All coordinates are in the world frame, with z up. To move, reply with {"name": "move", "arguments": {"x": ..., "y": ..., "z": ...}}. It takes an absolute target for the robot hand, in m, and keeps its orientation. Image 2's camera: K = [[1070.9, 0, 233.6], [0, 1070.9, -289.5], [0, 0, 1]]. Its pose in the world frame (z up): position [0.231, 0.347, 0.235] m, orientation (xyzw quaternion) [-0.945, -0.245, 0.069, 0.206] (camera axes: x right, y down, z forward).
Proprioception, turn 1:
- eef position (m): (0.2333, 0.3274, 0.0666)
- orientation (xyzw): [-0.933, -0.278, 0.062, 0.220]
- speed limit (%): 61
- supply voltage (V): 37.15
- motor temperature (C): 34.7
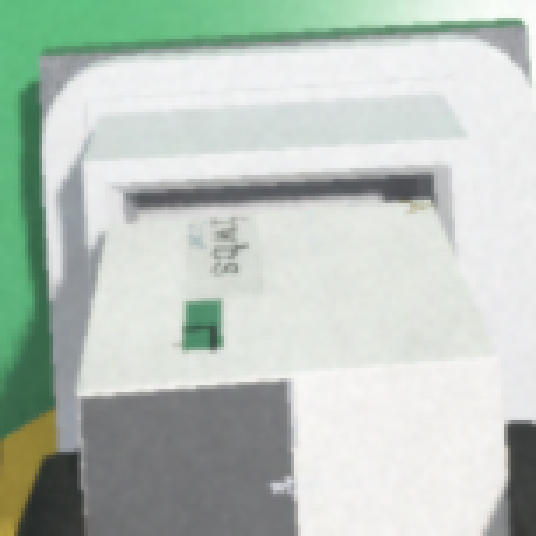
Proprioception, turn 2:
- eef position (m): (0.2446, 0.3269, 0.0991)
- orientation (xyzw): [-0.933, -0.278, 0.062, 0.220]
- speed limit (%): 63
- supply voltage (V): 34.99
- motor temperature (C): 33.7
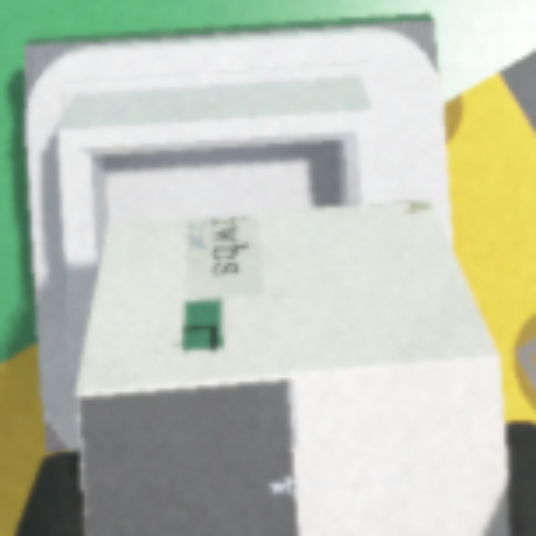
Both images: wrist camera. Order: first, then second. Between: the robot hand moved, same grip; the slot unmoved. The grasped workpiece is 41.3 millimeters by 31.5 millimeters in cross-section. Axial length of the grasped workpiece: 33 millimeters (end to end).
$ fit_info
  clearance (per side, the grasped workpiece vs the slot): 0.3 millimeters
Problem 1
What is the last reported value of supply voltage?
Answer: 34.99 V
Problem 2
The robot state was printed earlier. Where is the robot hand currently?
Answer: (0.2446, 0.3269, 0.0991)
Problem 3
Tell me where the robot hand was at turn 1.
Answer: (0.2333, 0.3274, 0.0666)
